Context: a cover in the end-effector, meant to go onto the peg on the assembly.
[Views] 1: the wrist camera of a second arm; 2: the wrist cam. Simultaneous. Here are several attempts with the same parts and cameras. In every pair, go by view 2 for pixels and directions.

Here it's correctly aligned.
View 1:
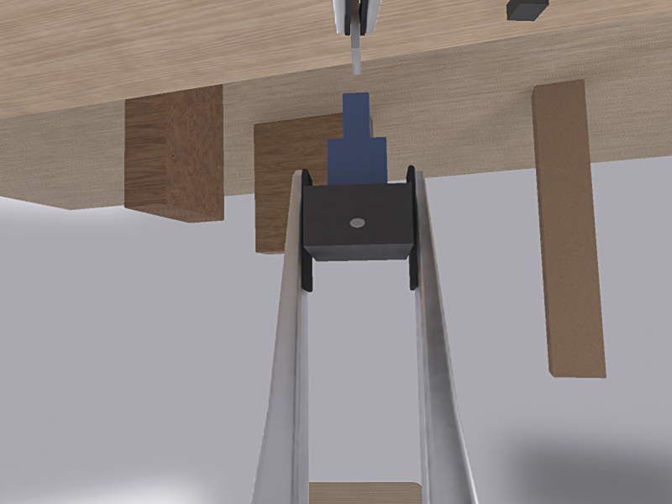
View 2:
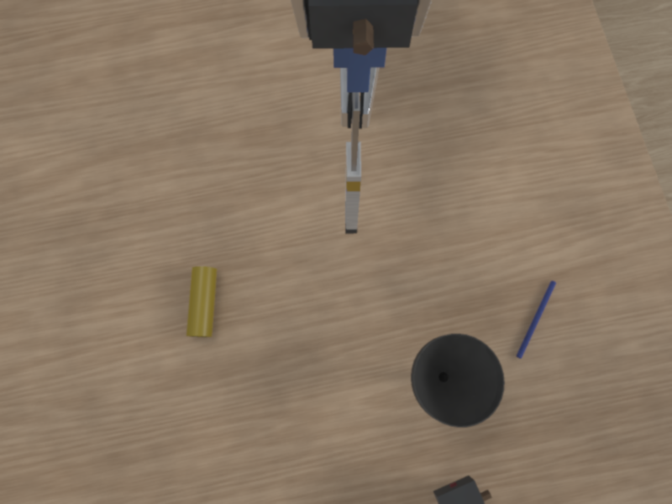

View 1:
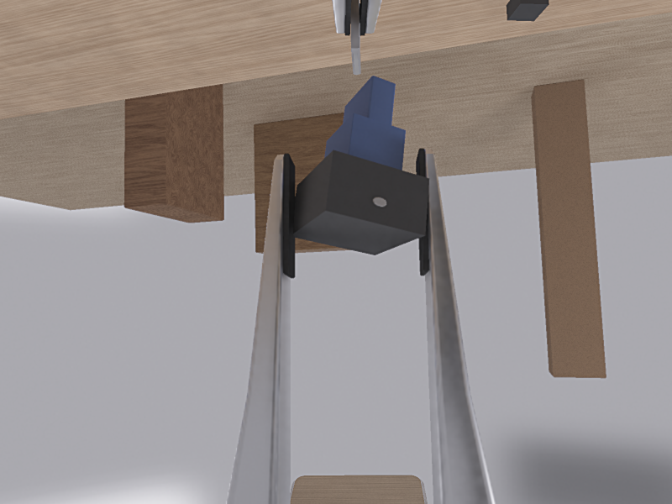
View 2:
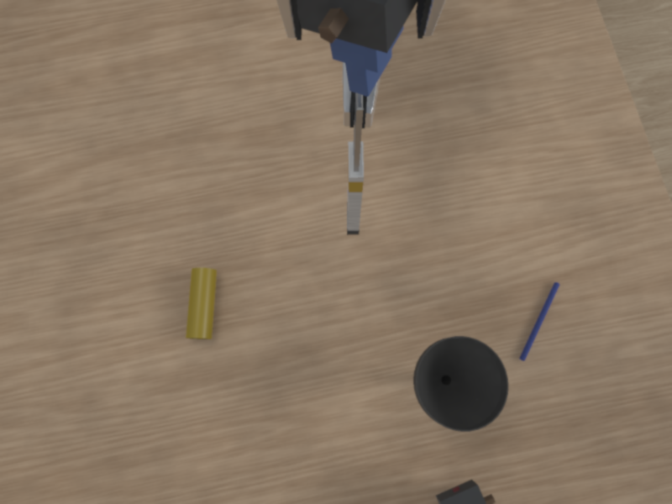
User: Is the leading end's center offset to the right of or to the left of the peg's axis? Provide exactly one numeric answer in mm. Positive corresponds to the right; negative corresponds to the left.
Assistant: 3.3
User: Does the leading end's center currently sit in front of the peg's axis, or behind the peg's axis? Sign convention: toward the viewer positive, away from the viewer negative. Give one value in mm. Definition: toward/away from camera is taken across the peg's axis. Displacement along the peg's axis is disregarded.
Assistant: -0.4
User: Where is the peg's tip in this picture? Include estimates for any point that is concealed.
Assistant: (359, 92)
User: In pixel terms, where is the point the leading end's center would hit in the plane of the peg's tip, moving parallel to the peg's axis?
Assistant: (369, 91)

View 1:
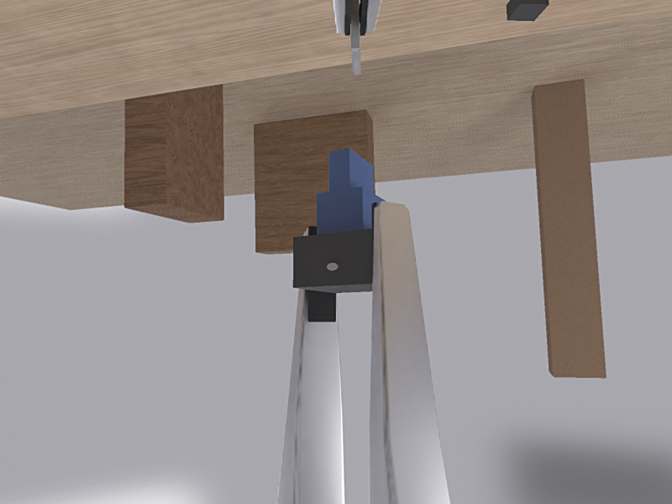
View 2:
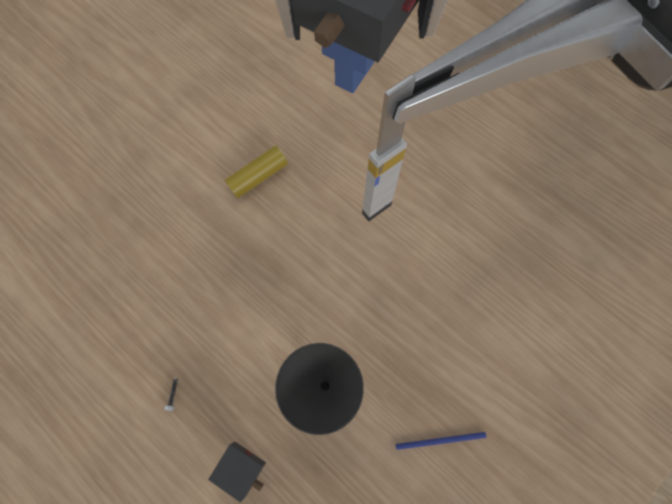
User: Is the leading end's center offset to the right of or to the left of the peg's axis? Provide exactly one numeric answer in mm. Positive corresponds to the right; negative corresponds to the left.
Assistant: -15.3
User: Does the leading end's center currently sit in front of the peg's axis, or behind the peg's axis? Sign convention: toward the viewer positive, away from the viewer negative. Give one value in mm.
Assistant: 11.6
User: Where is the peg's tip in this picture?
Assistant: (400, 83)
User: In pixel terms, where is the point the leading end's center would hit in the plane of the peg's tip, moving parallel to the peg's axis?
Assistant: (355, 106)

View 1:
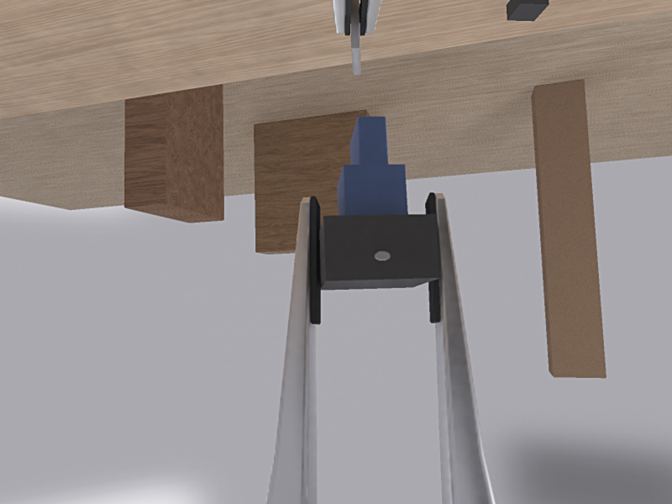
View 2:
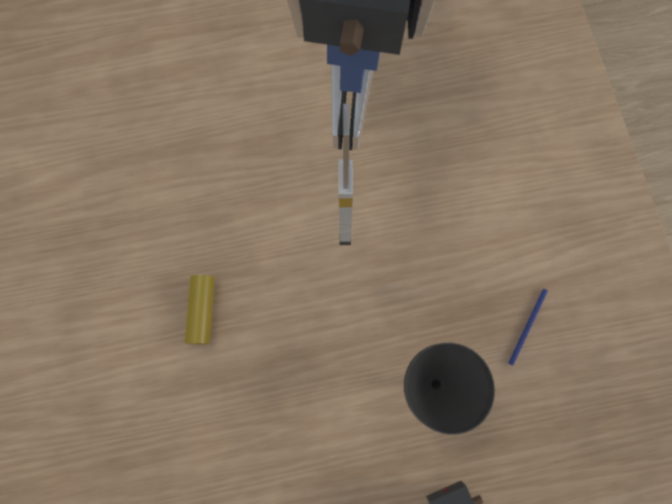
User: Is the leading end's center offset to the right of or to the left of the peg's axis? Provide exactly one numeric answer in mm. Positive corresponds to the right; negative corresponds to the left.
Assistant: 2.4
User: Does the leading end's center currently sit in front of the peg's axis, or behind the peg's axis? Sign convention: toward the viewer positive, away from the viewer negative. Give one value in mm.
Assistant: -4.6
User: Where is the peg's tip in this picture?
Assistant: (346, 118)
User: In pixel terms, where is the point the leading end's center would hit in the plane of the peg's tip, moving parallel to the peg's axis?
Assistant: (353, 107)
